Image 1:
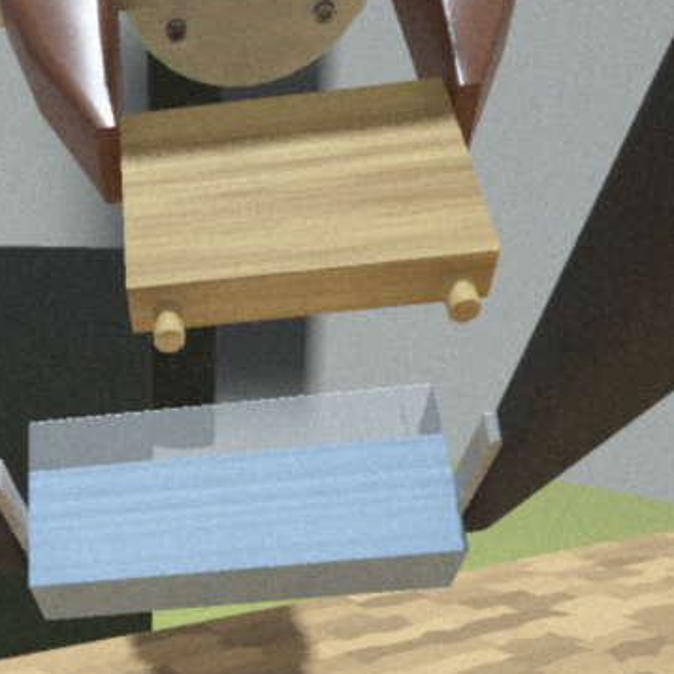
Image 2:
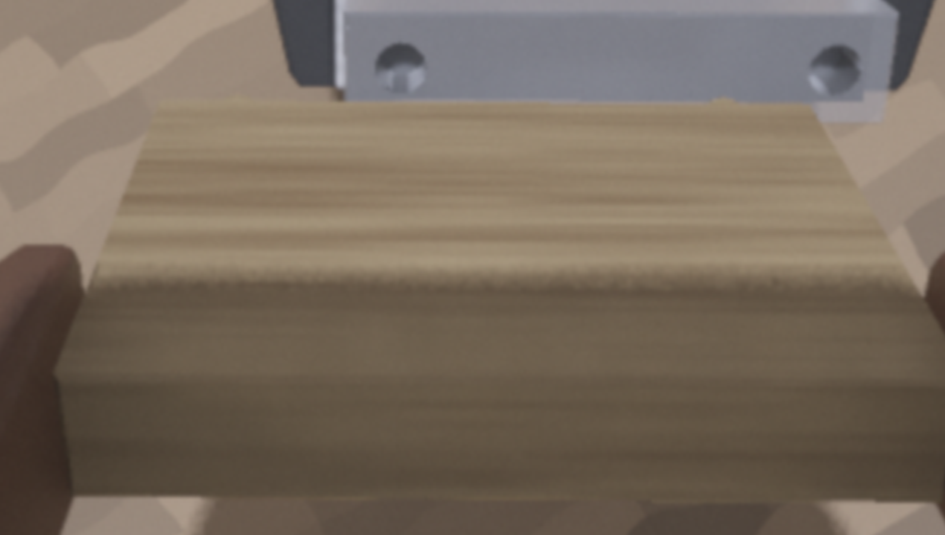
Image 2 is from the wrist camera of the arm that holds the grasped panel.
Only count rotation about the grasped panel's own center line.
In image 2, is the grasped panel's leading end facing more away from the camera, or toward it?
away
